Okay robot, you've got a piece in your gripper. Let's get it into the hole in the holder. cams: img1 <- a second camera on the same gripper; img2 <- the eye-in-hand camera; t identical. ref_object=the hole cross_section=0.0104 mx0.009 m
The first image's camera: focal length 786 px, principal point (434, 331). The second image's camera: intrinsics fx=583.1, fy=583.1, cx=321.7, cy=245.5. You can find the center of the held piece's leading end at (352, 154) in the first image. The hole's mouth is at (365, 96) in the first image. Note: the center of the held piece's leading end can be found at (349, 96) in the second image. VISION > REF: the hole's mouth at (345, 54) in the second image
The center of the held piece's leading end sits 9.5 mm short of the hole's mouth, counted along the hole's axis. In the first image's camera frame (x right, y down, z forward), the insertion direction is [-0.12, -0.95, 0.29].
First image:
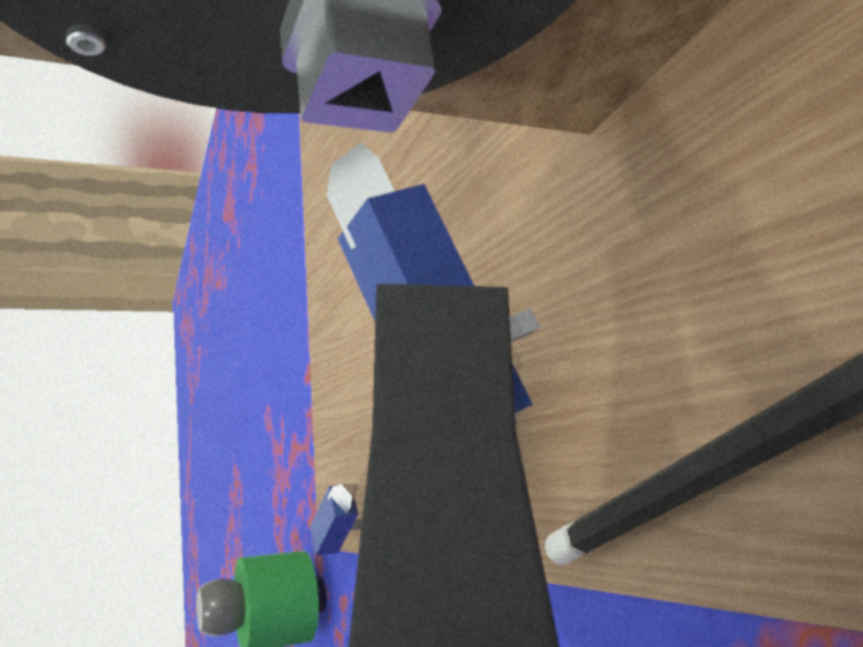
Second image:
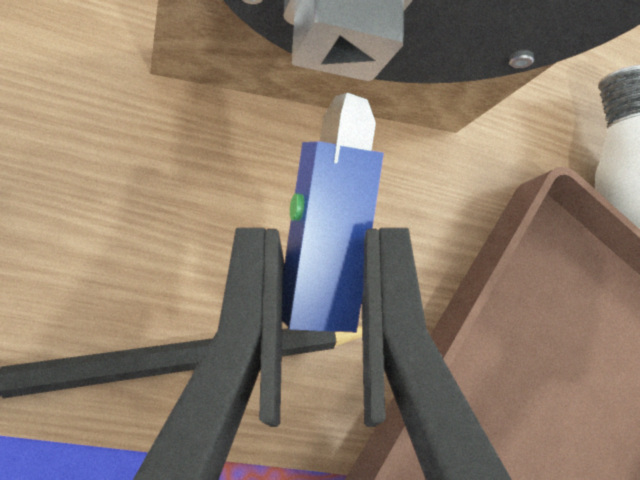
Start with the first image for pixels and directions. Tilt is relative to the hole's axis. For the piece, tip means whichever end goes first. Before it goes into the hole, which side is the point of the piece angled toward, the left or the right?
It's angled toward the left.
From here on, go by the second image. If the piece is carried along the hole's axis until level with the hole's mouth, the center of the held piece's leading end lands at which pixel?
(351, 46)
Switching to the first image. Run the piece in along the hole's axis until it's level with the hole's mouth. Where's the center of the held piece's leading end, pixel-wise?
(346, 93)
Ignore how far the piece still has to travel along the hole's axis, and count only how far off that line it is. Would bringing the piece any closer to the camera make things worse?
Yes
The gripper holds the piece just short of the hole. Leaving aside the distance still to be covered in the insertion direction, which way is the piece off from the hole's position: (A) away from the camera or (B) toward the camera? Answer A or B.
B
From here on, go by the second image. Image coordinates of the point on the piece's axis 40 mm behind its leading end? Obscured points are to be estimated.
(315, 323)
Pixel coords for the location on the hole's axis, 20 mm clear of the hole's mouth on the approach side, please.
(341, 159)
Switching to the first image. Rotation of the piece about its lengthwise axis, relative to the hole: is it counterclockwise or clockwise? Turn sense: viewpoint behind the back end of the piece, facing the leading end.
clockwise
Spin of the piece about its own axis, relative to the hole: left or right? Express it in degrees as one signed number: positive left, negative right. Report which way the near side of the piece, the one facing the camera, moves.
-2
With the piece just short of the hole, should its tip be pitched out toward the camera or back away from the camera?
Back away from the camera
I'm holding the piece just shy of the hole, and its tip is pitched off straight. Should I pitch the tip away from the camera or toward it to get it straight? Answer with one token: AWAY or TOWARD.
AWAY
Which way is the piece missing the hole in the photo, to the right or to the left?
It's missing it to the left.
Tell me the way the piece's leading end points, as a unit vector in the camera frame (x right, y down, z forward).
[-0.42, -0.90, 0.13]
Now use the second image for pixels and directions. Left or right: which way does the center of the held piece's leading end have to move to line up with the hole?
left
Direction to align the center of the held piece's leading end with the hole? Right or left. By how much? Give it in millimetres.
left, 1.0 mm
